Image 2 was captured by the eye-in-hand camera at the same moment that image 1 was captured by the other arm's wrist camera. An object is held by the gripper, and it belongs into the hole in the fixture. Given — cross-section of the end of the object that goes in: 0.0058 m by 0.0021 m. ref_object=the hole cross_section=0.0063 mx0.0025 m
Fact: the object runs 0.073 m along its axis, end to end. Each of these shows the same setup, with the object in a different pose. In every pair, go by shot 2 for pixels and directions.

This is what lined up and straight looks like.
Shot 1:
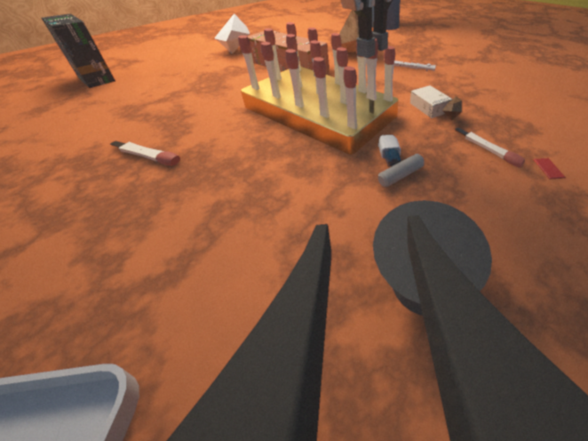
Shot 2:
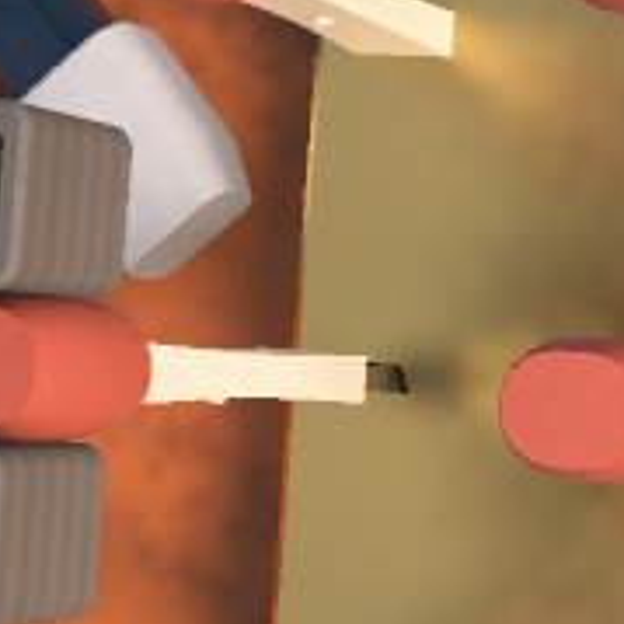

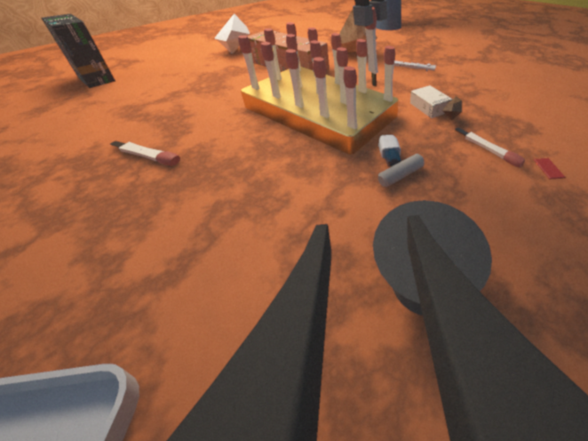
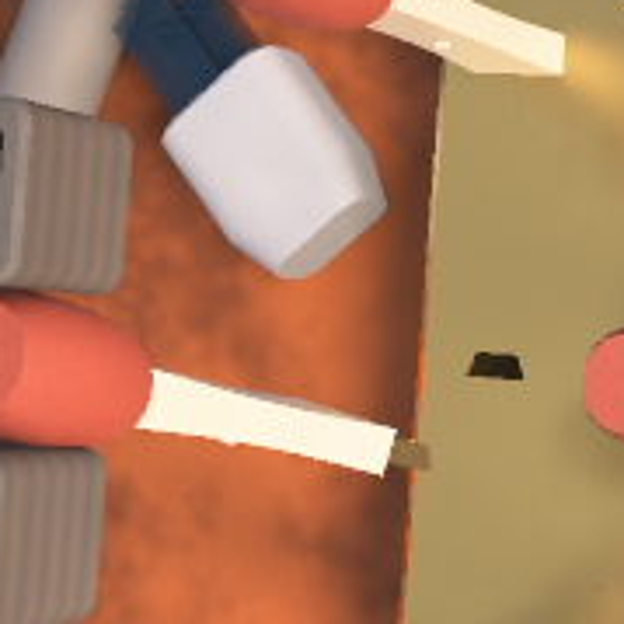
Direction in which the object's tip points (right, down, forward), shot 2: [0.38, 0.15, 0.91]

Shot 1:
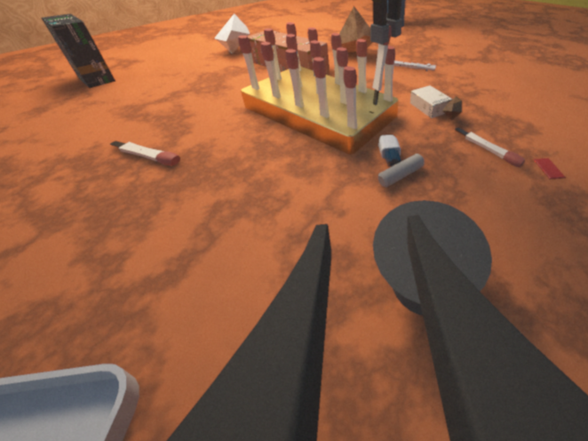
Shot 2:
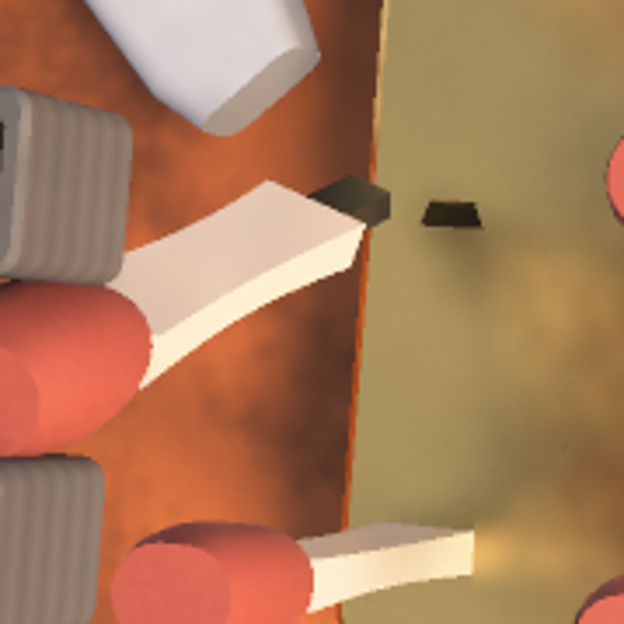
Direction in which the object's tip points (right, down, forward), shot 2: [0.32, -0.21, 0.93]
